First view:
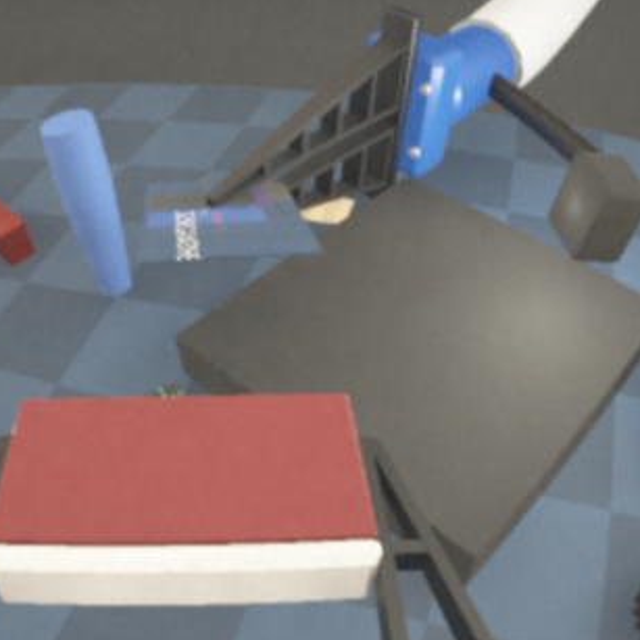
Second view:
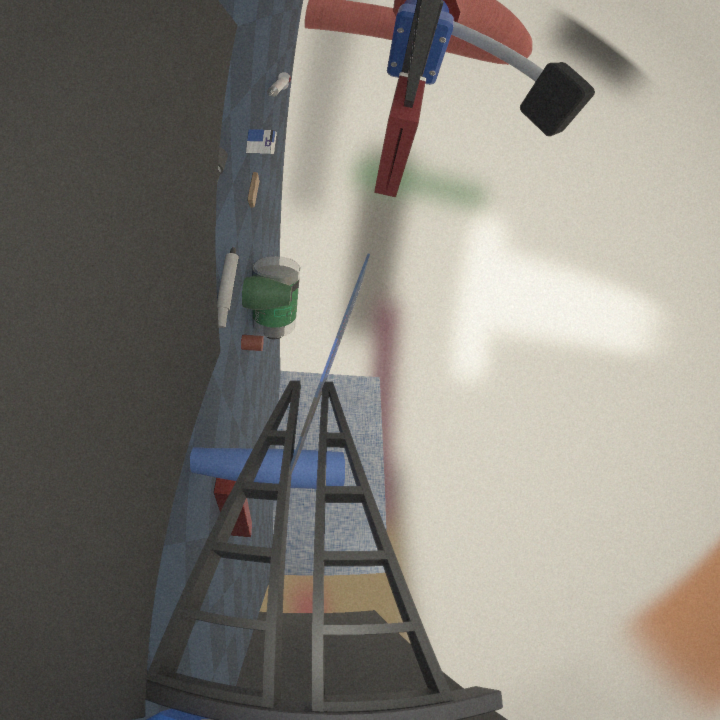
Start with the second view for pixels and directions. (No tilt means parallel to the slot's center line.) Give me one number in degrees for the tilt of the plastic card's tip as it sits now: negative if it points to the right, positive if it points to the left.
-9°
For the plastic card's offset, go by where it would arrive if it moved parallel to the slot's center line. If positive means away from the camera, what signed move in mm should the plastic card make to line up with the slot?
+11.4 mm
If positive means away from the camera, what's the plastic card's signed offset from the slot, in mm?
-11.4 mm
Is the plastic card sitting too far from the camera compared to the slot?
No
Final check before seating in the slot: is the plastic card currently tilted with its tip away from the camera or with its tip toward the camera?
It is tilted with its tip 4° toward the camera.
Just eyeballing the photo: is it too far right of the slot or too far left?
It's too far left.
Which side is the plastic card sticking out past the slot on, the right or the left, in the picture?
left
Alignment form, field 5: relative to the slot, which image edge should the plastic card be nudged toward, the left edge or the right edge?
Right edge
